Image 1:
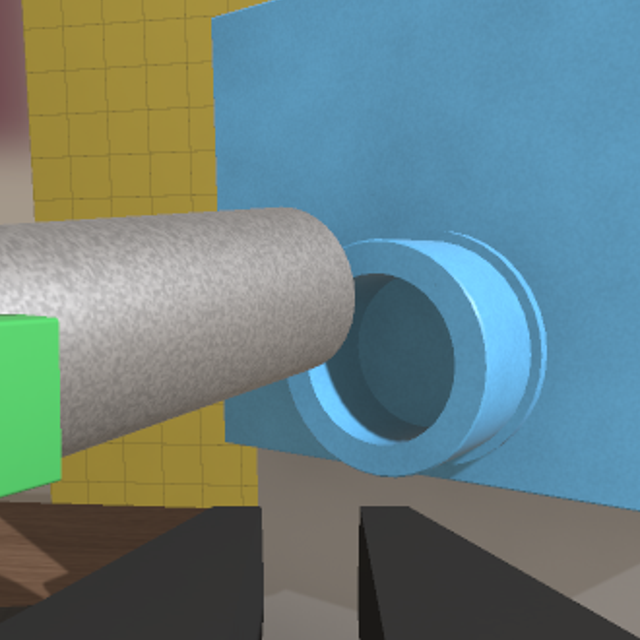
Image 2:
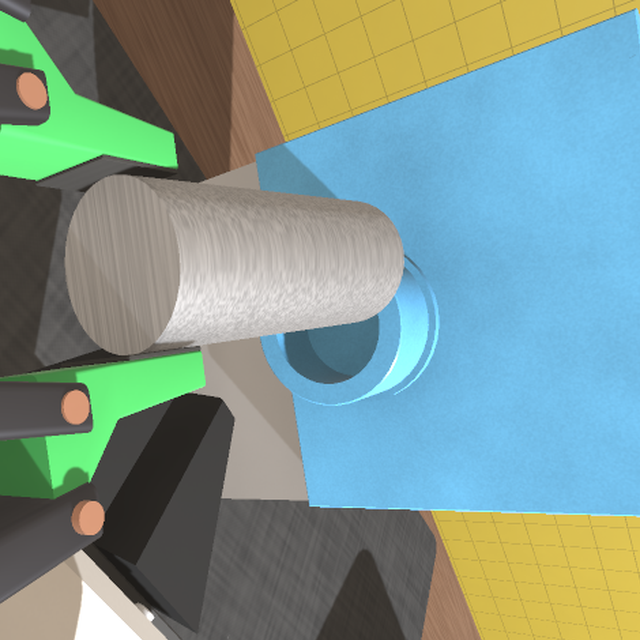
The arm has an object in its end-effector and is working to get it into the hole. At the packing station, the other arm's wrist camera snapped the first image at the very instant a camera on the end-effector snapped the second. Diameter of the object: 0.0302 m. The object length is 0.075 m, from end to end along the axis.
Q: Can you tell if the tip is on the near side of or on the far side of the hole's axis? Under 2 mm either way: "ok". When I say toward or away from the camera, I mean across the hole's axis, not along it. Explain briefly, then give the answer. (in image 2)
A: Image 2: tip at (347, 262), hole at (324, 327)
Image 1: tip at (285, 290), hole at (375, 359)
Let g be the gap along the axis, d the offset away from image 2's camera, and s the offset downward in image 2
s ≈ -16.4 mm
In image 2 it looks -7.7 mm out along the axis: 0.47 g + 0.88 d + 0.09 s = -7.7
In image 1 it looks -15.8 mm across the axis (down is positive): 0.94 d + 0.35 s = -15.8
Solving: g = 6.8 mm, d = -10.7 mm
Answer: Near side
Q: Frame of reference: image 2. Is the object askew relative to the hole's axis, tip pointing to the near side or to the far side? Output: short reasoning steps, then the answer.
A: If it were straight, the object would be seen about 26° from end-on
It's seen about 31° from end-on
Its rear end leans 31 - 26 = 5° to the far side, so its tip points to the near side
Answer: Near side
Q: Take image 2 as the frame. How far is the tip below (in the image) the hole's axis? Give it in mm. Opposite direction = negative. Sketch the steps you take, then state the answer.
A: Tip at (347, 262), hole at (324, 327)
Gap along the axis ≈ 6.9 mm
Pushed straight in, it lands at (359, 263)
Its miss has a component of 61.8 px toward the top of the picture
Scale that way ≈ 3.77 px/mm
Offset = 61.8 / 3.77 = 16.4 mm
Answer: -16.4
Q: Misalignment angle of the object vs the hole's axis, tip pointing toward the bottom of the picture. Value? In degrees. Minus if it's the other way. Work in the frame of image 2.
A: -1
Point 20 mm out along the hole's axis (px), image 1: (309, 373)
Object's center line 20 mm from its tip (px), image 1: (209, 306)
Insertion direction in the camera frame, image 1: [0.59, -0.10, 0.80]
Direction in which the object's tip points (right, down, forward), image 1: [0.59, -0.19, 0.79]
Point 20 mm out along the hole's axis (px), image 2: (287, 332)
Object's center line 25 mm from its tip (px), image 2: (289, 263)
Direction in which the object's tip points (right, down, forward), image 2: [0.68, -0.13, 0.72]
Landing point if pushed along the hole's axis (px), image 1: (308, 289)
